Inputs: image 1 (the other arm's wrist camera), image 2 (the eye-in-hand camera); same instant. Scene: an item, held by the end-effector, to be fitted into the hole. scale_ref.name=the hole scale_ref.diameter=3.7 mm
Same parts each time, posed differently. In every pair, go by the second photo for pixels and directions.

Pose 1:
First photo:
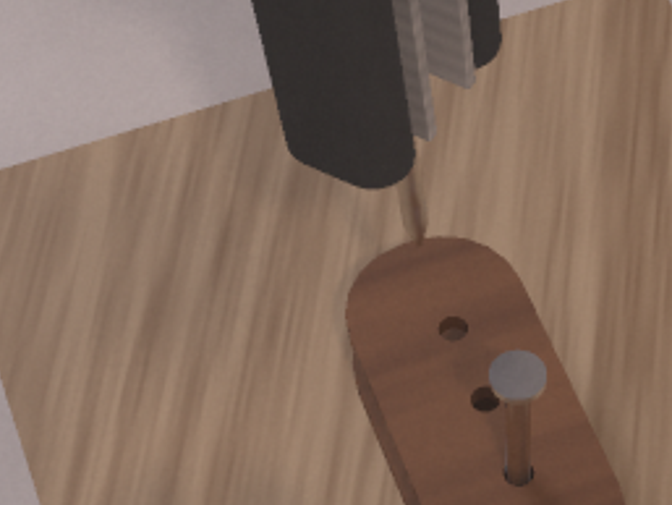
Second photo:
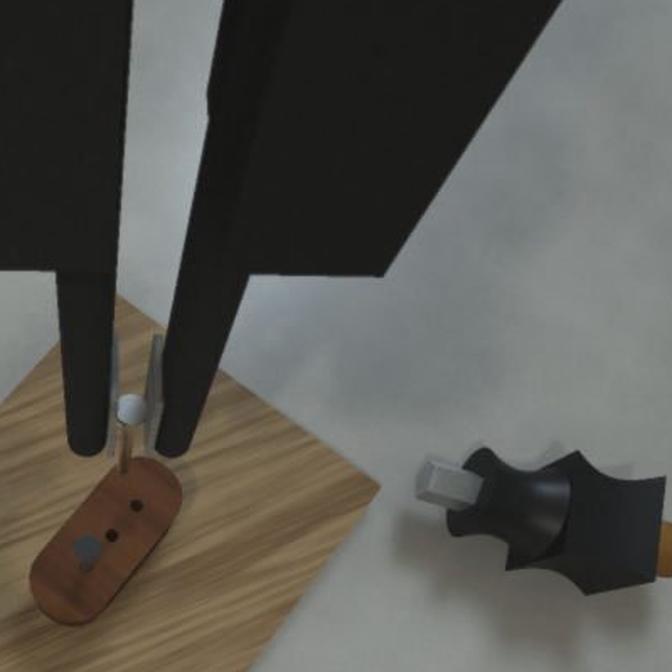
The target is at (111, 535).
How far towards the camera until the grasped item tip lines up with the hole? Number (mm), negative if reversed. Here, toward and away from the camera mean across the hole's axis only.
9.0

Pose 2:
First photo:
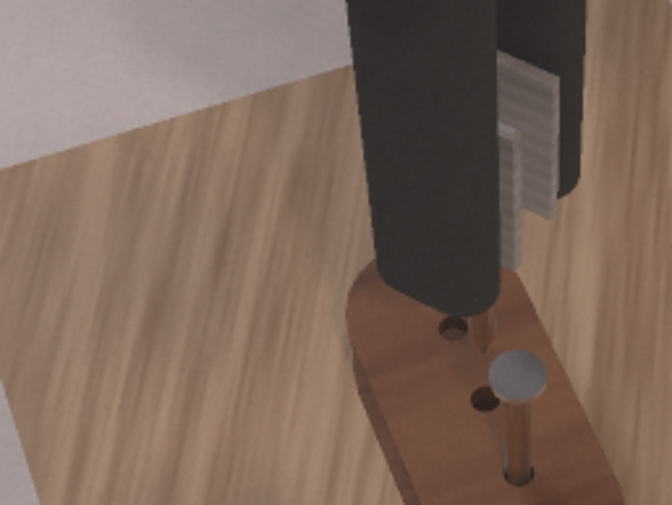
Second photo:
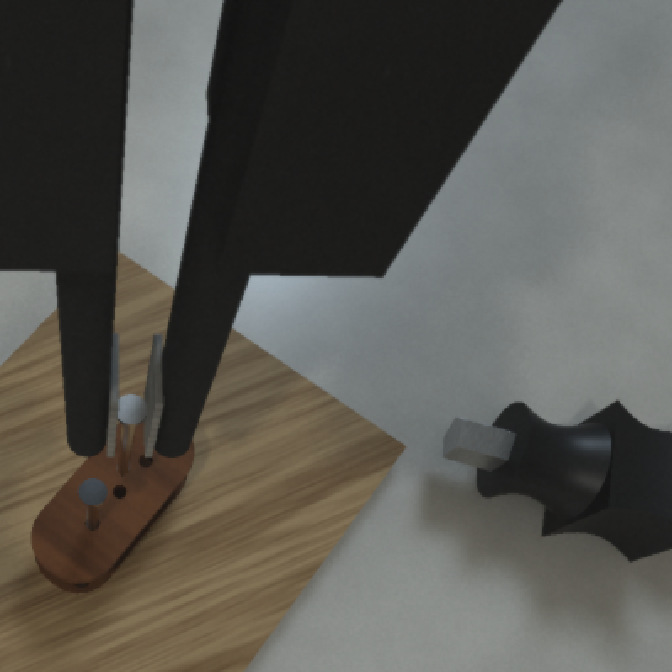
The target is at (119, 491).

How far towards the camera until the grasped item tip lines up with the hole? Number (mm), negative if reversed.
0.2

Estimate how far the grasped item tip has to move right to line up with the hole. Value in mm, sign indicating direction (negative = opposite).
-0.2

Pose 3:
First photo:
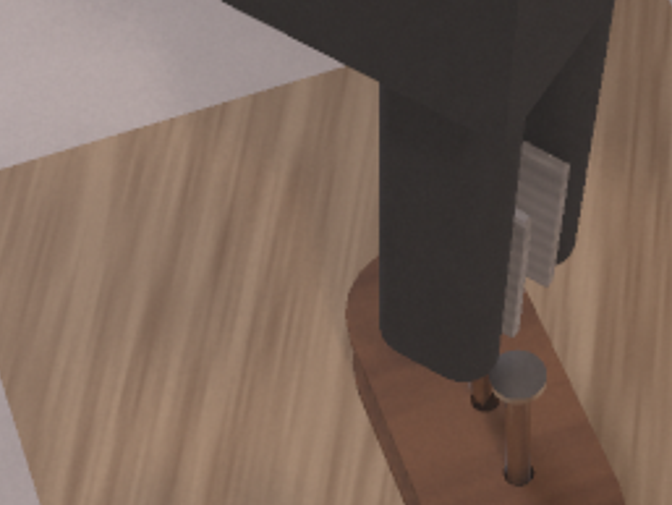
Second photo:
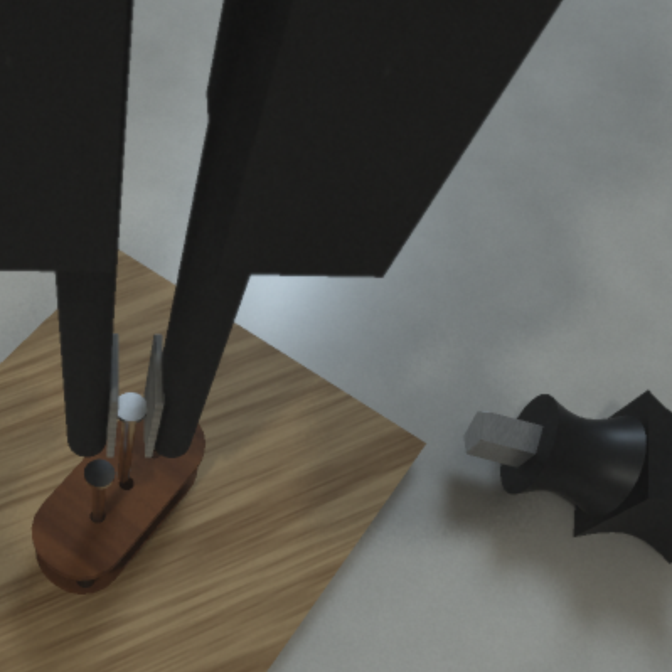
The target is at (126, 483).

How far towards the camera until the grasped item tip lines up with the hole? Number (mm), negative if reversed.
-0.3

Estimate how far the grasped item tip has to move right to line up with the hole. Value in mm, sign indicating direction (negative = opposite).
1.0

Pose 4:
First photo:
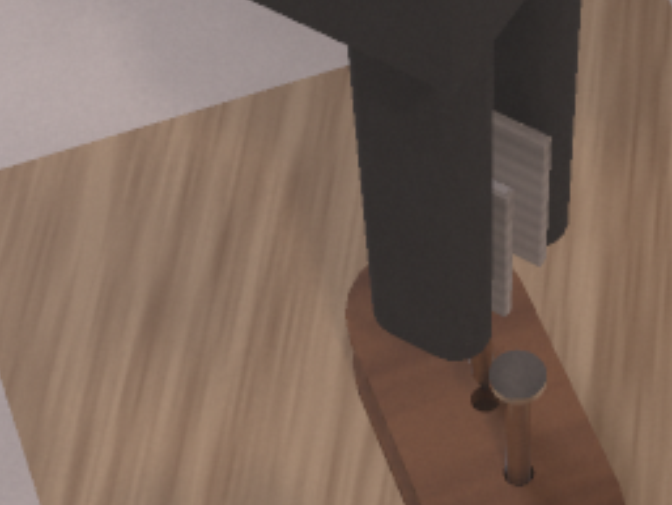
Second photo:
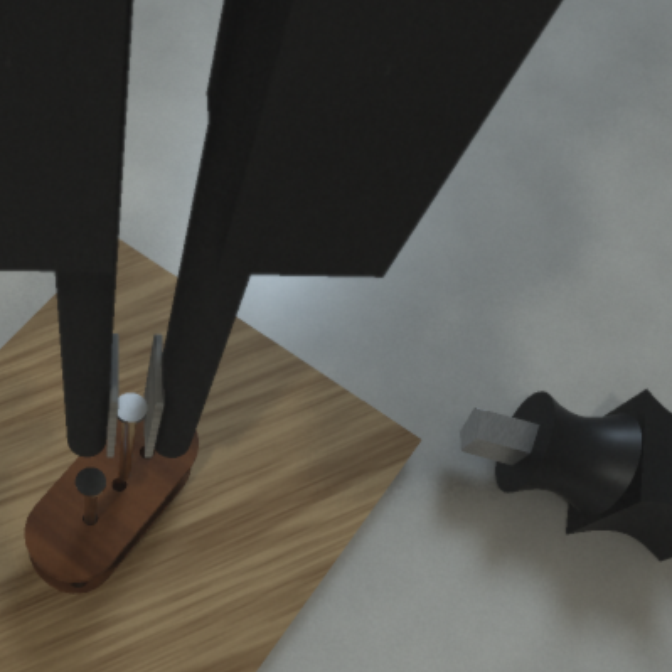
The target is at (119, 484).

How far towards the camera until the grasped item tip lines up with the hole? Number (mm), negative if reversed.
0.7

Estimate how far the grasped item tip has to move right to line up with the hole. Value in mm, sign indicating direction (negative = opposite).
-1.0

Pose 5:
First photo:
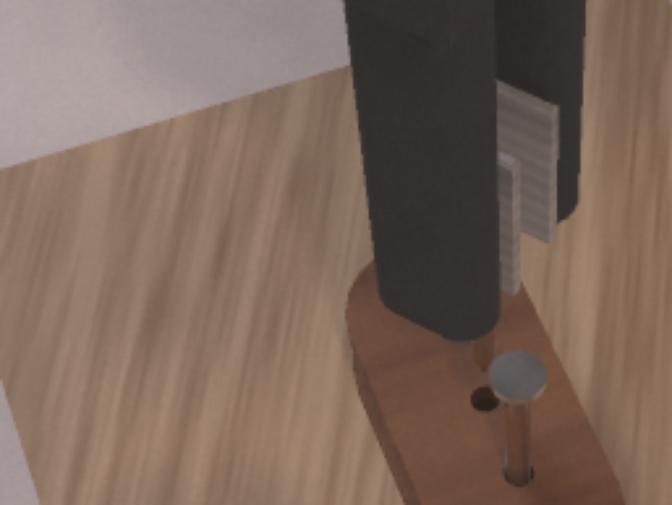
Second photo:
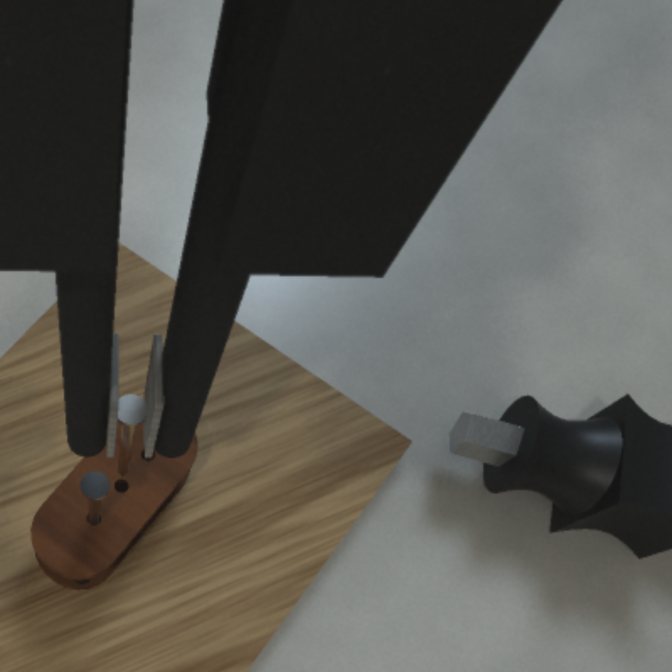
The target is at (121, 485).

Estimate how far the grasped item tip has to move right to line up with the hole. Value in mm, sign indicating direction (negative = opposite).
0.1

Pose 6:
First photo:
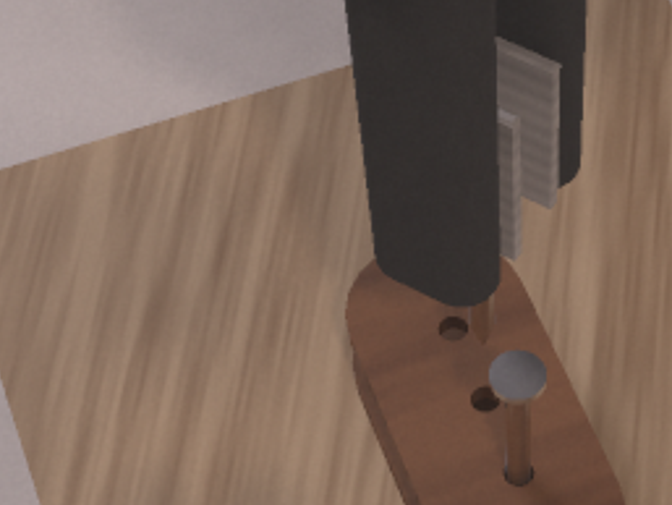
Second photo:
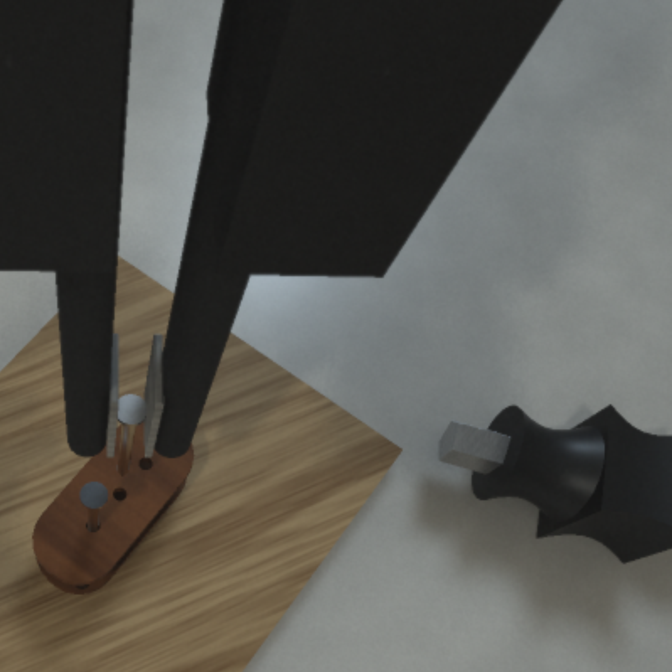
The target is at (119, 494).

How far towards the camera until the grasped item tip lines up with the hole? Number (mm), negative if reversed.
0.0

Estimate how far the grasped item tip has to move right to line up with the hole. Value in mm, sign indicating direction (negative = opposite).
0.0
